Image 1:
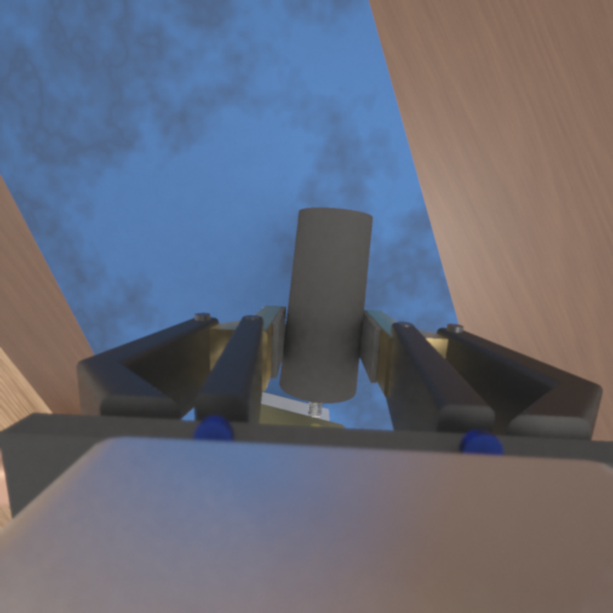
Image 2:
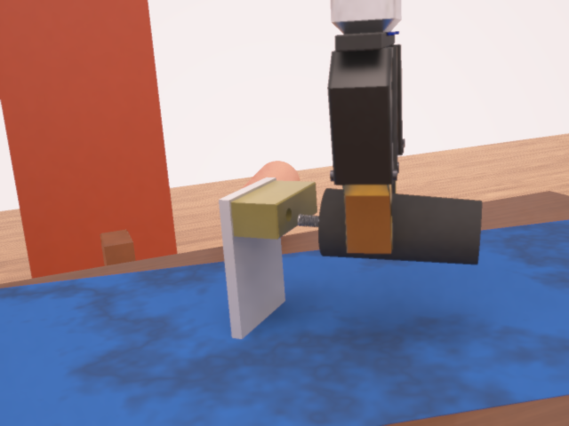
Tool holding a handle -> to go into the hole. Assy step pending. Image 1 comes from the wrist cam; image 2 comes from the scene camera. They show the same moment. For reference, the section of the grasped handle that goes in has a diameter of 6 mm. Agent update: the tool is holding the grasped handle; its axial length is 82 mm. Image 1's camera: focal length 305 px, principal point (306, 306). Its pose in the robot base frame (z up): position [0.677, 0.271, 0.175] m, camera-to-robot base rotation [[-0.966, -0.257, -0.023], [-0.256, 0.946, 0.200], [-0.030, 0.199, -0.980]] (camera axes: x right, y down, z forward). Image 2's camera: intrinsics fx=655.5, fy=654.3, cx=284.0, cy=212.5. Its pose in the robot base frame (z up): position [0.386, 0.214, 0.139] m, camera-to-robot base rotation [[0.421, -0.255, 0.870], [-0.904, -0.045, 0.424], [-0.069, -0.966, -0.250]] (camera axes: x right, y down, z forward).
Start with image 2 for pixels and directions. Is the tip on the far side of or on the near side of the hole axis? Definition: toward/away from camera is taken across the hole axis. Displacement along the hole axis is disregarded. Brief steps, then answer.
Image 2: tip at (299, 220), hole at (288, 214)
Image 1: tip at (314, 414), hole at (317, 428)
Let g be the gap along the axis, d the offset away from image 2's camera, and s the offset downward in image 2
s ≈ 2.4 mm
In image 2 it looks 5.1 mm out along the axis: 0.91 g + 0.42 d = 5.1
In image 1 it looks -2.9 mm across the axis (right is positive): -0.99 d + 0.11 s = -2.9
Solving: g = 4.1 mm, d = 3.2 mm
Answer: Far side
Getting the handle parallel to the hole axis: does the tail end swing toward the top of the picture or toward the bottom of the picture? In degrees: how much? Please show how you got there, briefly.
Tip at (299, 220)
50 mm back along its center line: (406, 227)
If it were straight, that would be at (402, 225)
The difference has a component of 1.7 px toward the bottom of the picture
At about 2.23 px/mm, that's 1.7 / 2.23 = 0.8 mm
Its tail end leans asin(0.8 / 50) = 1° that way, so its tip points toward the top of the picture
Answer: 1° up
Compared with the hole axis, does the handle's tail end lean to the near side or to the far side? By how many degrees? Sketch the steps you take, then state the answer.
If it were straight, the handle would be seen about 66° from end-on
It's seen about 76° from end-on
Its tail end leans 76 - 66 = 10° to the far side, so its tip points to the near side
Answer: 10° to the far side
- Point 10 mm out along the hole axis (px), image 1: (323, 407)
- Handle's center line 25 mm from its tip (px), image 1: (320, 357)
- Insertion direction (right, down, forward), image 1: [-0.26, 0.95, 0.20]
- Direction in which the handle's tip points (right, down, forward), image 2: [-0.96, -0.06, 0.26]
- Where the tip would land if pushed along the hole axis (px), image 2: (291, 219)
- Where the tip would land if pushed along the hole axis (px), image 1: (312, 422)
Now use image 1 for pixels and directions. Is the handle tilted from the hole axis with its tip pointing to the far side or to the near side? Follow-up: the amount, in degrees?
2° to the near side
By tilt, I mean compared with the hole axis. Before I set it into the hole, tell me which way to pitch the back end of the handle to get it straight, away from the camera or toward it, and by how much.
Toward the camera by 2°
